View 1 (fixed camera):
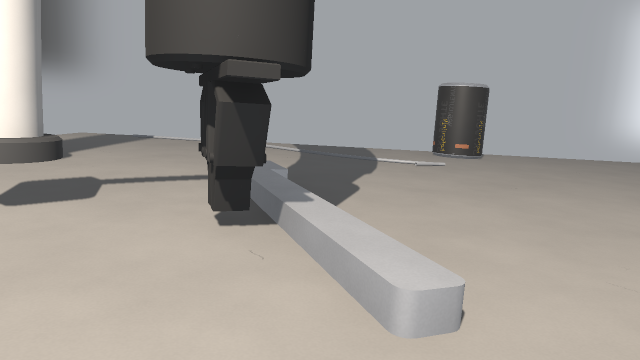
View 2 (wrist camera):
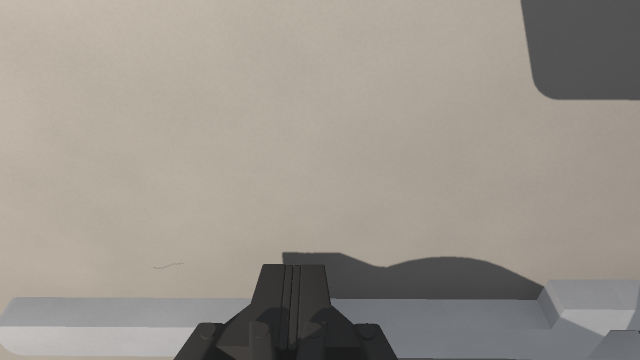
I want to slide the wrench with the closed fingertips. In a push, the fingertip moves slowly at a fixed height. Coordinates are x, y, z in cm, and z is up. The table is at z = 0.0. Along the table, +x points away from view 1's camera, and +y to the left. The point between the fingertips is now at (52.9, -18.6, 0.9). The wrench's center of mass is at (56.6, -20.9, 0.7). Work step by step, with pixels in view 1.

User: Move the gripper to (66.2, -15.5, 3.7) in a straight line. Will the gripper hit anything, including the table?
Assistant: Path of the gripper's tip: (228, 206) to (224, 131)
Height above the table: 0.9 cm to 3.7 cm
Nothing is in the way.
Answer: No.
